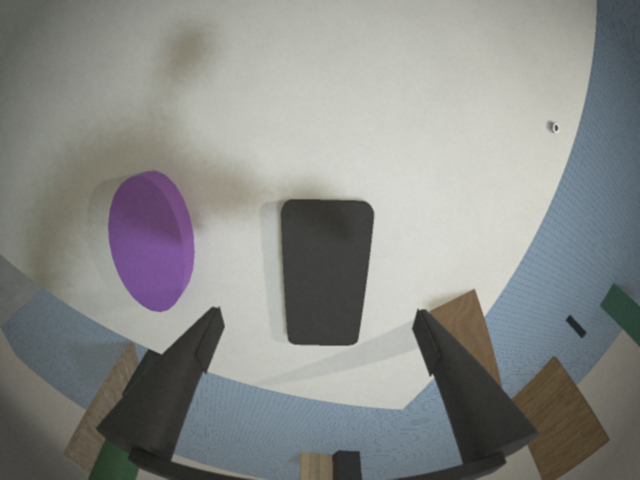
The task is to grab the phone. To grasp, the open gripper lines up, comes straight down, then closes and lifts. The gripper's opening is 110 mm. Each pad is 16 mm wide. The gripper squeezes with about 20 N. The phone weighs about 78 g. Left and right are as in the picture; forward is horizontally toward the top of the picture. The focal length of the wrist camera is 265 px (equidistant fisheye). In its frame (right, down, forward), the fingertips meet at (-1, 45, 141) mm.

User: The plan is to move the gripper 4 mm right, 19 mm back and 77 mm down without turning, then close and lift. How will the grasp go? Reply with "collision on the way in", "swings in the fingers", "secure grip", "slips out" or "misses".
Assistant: misses

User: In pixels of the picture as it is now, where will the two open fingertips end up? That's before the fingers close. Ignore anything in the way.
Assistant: (259, 274) and (388, 276)

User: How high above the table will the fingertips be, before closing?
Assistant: 12 mm
